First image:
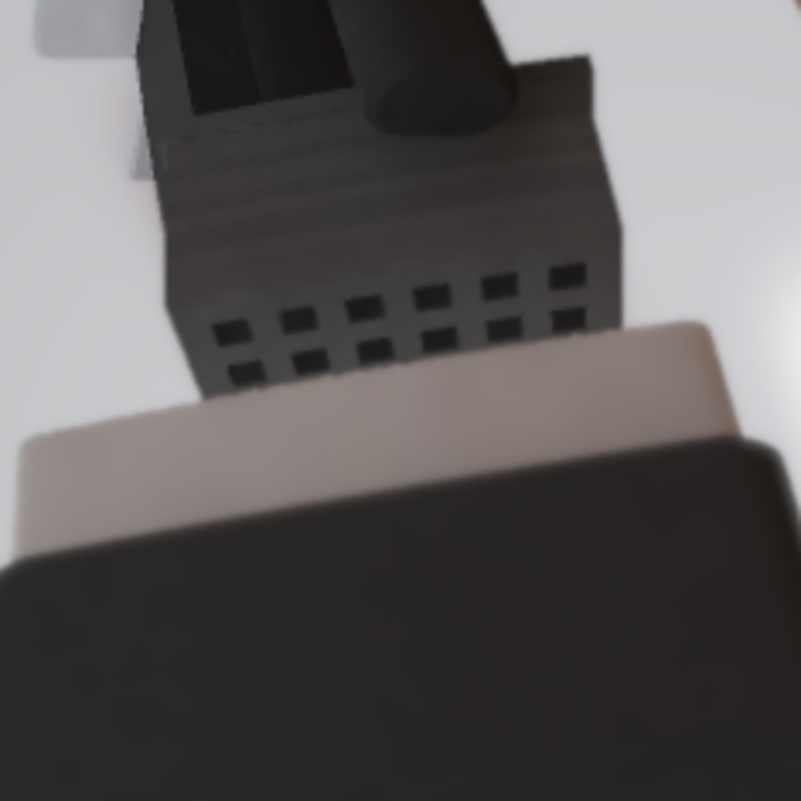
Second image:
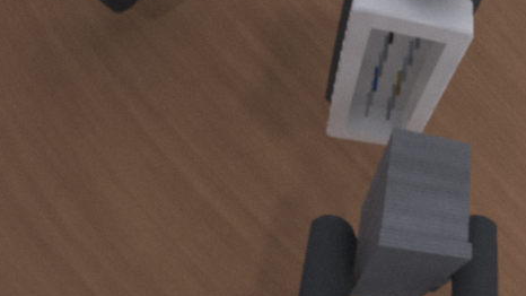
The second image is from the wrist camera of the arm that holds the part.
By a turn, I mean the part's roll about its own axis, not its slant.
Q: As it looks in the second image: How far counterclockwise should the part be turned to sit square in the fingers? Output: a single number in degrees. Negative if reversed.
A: 21.1

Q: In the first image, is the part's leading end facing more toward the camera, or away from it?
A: Toward
